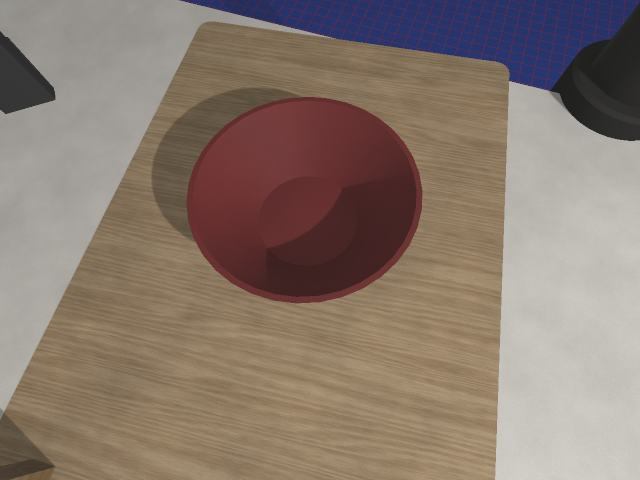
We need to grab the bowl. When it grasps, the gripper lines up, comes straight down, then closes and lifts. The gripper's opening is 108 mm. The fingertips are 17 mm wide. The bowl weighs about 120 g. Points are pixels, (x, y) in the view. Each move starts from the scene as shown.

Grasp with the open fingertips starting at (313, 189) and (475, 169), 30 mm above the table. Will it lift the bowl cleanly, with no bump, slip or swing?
No

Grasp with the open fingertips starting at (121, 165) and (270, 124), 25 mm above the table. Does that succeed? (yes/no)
no
